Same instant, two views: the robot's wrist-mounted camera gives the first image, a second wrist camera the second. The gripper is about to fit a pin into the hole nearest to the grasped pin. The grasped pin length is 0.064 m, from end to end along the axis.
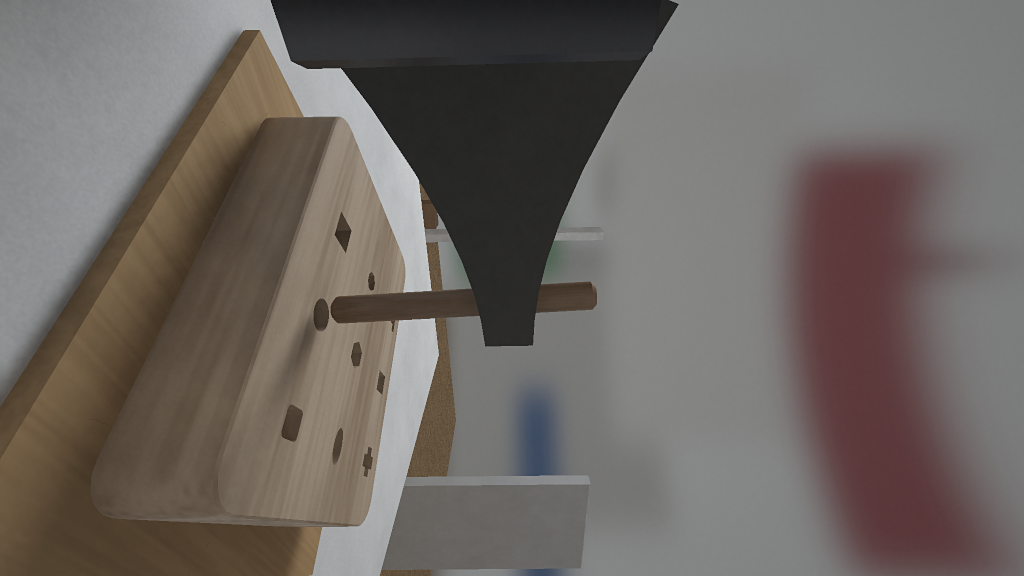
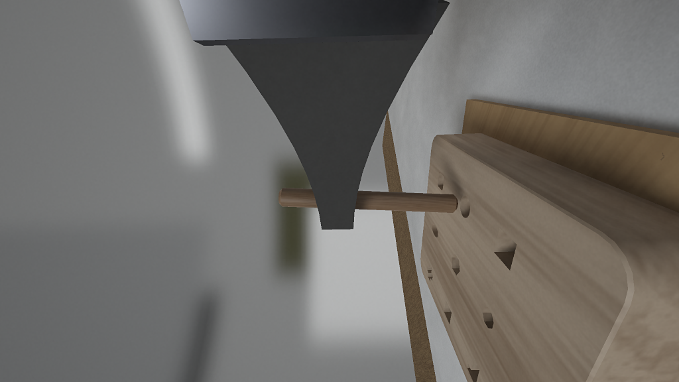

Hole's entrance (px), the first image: [321, 315]
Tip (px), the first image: [335, 310]
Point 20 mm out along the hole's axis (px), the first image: [401, 314]
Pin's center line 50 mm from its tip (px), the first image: [537, 298]
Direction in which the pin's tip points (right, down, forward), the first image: [-1.00, 0.06, 0.07]
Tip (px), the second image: [455, 203]
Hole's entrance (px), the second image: [464, 206]
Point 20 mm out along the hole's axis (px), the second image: [410, 208]
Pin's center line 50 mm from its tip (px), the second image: [317, 198]
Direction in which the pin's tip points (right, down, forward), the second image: [1.00, 0.04, 0.02]
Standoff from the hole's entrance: 4.0 mm
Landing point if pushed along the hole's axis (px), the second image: [466, 203]
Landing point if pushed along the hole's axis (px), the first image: [319, 310]

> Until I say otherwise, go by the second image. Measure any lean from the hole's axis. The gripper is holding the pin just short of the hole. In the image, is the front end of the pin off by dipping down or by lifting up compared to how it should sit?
down

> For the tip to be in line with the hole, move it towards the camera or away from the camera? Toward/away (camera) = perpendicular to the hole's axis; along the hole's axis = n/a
Away

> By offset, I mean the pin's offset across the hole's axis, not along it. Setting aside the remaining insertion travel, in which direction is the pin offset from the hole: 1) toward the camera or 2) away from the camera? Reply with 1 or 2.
1

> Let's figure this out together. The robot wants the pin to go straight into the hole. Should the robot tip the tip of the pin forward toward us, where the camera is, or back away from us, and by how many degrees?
Forward toward us, 2 degrees.

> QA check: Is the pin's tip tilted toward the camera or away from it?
The tip is tilted 2° away from the camera.

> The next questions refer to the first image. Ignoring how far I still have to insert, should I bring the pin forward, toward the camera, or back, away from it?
I should bring it back.

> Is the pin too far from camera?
No
